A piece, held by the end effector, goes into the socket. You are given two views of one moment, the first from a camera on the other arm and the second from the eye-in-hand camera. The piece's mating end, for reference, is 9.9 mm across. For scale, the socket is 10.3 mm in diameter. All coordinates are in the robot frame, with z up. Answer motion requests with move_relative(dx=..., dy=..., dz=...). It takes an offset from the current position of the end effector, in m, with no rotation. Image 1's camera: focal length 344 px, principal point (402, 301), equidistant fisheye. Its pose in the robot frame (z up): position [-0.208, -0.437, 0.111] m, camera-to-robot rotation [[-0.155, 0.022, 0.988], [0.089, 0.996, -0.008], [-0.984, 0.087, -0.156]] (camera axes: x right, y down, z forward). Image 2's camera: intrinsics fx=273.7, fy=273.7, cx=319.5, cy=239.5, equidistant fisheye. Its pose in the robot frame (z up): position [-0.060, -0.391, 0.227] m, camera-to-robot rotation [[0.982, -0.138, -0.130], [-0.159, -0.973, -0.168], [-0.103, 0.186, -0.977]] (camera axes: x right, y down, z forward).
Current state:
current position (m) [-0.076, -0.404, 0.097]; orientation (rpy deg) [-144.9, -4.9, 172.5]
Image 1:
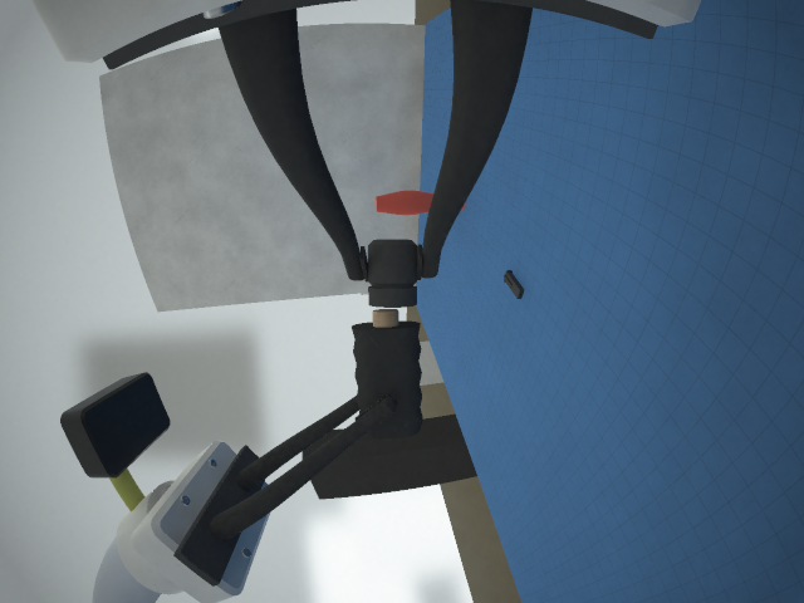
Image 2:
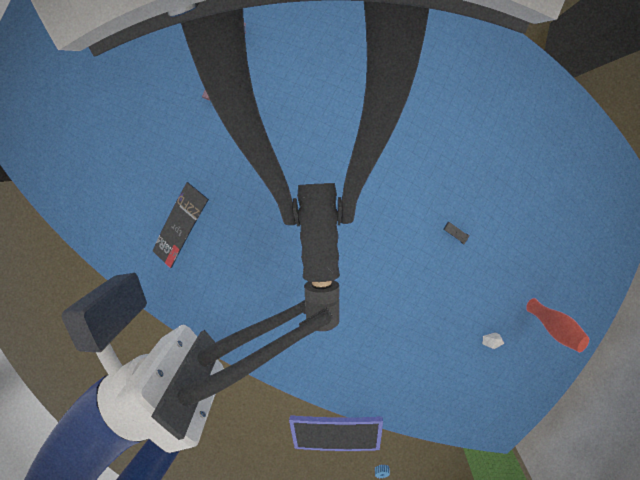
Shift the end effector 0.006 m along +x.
move_relative(dx=0.006, dy=0.000, dz=0.000)
